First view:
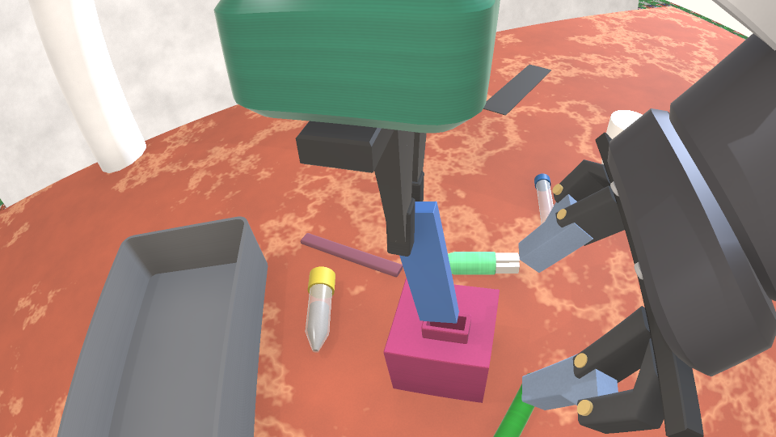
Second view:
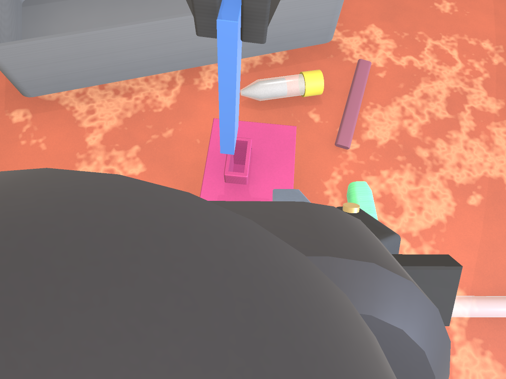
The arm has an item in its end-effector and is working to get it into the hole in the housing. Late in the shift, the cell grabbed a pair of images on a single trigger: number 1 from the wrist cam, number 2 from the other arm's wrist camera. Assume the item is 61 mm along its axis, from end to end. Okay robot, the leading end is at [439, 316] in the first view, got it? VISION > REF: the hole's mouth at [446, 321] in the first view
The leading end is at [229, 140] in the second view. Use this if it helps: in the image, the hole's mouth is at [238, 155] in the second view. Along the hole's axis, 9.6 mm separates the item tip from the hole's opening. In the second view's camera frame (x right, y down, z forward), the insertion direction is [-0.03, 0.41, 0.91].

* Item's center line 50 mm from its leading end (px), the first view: [417, 231]
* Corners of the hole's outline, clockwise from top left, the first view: [429, 312], [466, 317], [464, 330], [425, 325]
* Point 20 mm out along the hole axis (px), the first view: [445, 295]
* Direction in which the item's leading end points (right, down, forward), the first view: [0.24, 0.75, 0.62]
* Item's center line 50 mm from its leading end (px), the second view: [230, 39]
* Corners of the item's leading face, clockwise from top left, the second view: [225, 126], [238, 127], [234, 155], [220, 153]
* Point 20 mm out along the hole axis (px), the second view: [237, 131]
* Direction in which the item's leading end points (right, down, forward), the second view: [-0.07, 0.52, 0.85]
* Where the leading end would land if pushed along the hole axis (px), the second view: [230, 151]
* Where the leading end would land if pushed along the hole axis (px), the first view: [440, 328]

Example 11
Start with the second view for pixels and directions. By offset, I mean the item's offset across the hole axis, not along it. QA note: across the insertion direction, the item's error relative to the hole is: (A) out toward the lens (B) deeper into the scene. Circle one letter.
B

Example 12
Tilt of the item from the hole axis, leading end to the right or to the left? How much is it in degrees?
Left, 3°

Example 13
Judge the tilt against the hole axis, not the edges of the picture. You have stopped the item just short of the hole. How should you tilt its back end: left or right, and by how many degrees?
Left, 3°

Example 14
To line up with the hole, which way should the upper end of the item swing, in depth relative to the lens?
Toward the lens

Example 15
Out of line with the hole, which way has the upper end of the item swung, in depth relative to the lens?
Away from the lens

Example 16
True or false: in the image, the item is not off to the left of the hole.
False

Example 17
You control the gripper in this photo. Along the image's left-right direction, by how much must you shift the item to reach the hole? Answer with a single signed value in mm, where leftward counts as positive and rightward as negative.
-3.7 mm

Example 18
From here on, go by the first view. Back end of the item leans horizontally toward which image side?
Left

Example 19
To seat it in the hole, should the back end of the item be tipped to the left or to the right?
right
